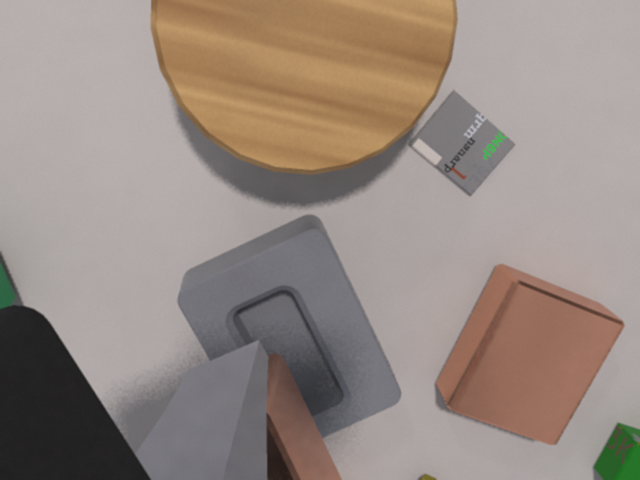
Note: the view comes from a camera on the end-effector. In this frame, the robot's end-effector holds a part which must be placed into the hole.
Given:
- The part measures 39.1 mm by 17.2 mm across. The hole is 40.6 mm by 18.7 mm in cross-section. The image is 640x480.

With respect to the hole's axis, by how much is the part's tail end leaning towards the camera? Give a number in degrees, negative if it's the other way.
13.1
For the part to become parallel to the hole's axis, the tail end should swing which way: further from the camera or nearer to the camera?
Further
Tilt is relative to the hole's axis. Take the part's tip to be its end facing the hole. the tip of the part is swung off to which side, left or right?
right
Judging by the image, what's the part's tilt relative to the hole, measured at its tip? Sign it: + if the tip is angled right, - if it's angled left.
4.9°
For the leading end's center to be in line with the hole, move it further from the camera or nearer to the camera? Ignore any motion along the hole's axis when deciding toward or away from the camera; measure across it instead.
Nearer
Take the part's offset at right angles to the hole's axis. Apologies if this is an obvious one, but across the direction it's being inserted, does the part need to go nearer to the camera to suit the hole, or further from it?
nearer
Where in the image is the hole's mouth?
(290, 361)
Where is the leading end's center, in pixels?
(282, 433)
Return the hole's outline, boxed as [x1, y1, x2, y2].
[228, 288, 348, 430]
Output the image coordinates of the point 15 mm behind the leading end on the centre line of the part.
(278, 457)
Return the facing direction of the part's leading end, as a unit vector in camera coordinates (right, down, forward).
[0.01, -0.08, 1.00]
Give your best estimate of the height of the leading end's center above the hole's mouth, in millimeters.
29 mm
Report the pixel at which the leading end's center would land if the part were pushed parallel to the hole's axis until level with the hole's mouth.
(277, 377)
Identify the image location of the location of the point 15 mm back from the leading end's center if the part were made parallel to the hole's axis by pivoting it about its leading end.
(285, 470)
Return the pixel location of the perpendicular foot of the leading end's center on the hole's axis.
(297, 416)
